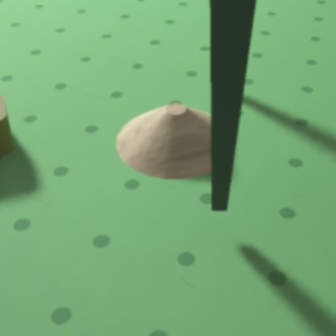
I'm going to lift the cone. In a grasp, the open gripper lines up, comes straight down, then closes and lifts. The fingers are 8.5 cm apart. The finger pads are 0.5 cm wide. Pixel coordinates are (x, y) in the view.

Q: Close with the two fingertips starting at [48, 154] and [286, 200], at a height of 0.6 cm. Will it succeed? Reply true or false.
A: false
